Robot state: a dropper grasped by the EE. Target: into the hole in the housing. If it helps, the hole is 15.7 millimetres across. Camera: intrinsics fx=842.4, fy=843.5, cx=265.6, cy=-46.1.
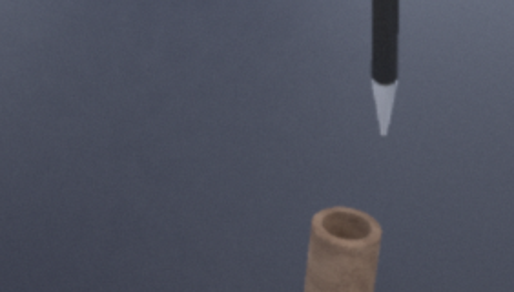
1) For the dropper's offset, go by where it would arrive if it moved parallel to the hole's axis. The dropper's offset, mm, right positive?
9 mm
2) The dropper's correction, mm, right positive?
-9 mm
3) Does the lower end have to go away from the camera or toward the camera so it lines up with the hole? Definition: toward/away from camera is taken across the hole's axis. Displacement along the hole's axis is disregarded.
toward
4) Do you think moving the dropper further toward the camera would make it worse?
No
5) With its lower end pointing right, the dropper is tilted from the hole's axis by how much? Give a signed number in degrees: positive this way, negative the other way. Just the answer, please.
+6
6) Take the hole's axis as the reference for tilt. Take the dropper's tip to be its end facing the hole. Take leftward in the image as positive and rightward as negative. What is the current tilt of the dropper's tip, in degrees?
-6°
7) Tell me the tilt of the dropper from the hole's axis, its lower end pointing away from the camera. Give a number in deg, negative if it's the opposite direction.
+7
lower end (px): x=383, y=134
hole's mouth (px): x=346, y=225
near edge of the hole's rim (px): x=344, y=239
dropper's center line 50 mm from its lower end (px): x=385, y=15
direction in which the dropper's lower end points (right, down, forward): [0.04, 0.94, 0.35]
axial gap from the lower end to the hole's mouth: 2 mm
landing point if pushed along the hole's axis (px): x=383, y=137
